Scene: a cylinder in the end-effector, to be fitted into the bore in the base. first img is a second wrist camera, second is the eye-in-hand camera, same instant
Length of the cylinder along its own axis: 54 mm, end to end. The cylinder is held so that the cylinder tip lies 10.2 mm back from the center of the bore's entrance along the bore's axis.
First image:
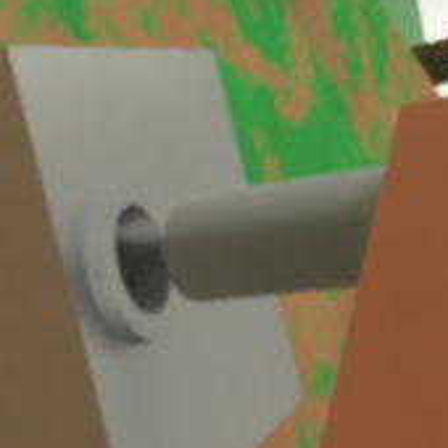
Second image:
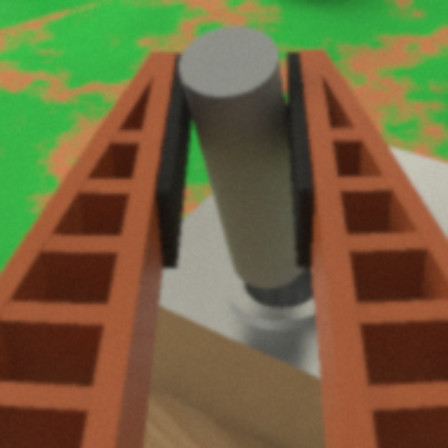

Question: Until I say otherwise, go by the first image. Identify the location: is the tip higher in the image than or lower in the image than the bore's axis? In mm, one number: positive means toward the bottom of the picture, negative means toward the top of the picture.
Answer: 0.3

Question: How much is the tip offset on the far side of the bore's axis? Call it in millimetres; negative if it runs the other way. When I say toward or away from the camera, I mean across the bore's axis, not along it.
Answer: -4.3

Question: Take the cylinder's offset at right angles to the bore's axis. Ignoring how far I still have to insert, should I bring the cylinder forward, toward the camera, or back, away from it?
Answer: I should bring it back.

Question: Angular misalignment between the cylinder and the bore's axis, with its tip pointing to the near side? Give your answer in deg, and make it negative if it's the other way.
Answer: -14.9

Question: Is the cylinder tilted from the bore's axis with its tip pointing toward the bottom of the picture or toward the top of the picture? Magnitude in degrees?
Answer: Up, 5.9°
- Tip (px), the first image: (197, 247)
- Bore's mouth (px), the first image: (143, 259)
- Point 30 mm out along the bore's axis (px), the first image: (338, 209)
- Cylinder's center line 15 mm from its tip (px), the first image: (287, 236)
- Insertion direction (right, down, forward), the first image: [-0.95, 0.26, 0.17]
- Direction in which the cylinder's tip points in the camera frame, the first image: [-0.89, 0.16, 0.43]
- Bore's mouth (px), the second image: (283, 280)
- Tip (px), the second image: (269, 255)
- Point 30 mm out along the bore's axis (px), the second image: (277, 162)
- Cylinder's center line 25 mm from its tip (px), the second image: (253, 178)
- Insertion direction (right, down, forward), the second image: [0.07, 0.89, 0.45]
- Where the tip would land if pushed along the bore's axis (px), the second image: (271, 292)
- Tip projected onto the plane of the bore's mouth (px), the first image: (130, 264)

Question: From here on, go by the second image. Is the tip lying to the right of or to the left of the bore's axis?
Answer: Left

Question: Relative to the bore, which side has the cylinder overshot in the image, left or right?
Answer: Left
